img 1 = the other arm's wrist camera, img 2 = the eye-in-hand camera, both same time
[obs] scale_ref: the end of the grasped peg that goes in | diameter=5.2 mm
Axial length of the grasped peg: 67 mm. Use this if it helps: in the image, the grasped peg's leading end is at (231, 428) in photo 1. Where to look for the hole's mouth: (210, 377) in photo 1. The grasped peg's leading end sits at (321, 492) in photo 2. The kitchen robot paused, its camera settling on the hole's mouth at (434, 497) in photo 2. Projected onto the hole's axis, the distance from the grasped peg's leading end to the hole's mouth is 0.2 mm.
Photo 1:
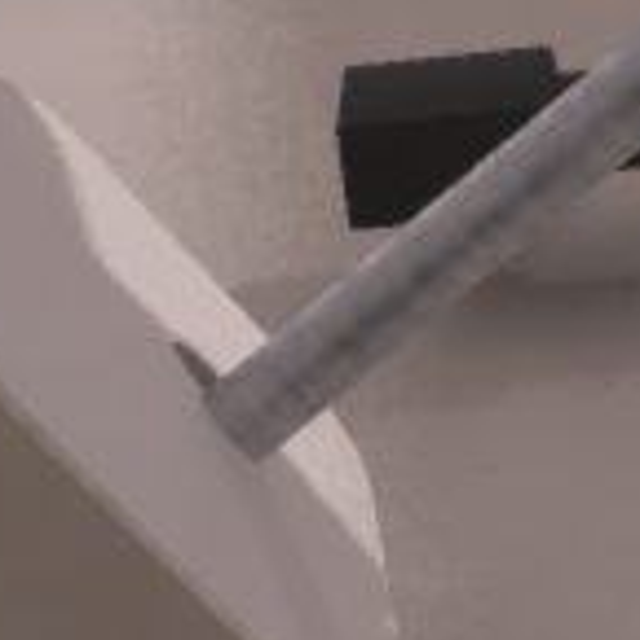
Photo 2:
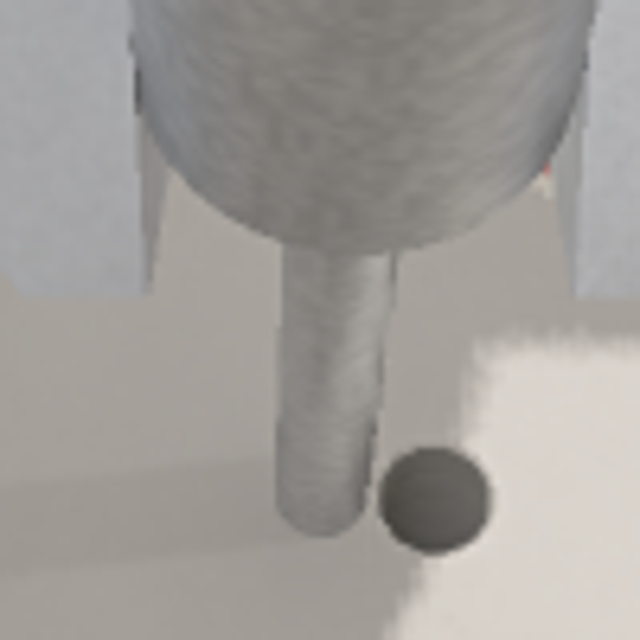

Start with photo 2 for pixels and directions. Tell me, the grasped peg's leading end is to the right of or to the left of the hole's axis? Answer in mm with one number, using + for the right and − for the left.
-6.3

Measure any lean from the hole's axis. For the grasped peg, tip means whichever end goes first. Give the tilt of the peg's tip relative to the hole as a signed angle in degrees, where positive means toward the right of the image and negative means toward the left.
-2°

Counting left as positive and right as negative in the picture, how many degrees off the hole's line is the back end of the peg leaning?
-2°
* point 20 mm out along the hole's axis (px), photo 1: (466, 166)
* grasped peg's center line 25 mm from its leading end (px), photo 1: (564, 152)
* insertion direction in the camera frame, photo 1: [-0.77, 0.62, 0.15]
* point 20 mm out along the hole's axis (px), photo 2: (448, 344)
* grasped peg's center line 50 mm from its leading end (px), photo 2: (359, 19)
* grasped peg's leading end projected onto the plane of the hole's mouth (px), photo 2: (321, 494)
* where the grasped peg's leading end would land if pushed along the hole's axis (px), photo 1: (228, 431)
